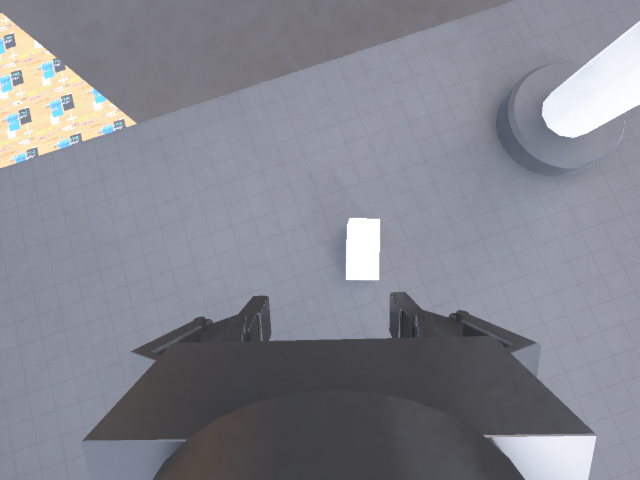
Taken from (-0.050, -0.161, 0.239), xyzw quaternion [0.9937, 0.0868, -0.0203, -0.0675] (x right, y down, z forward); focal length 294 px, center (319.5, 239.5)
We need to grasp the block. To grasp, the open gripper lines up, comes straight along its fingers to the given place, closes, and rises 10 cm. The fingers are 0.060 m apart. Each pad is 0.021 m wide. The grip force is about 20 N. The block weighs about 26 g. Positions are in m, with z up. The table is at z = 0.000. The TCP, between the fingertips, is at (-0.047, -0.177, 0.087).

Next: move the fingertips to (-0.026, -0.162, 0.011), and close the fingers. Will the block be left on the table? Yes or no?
No

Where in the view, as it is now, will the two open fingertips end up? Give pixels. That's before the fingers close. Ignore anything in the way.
(321, 288) and (399, 286)

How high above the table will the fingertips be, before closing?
0.011 m

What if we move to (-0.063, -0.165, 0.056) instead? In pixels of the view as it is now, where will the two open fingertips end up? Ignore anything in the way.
(259, 284) and (356, 281)

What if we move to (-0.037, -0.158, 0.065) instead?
(300, 280) and (403, 277)
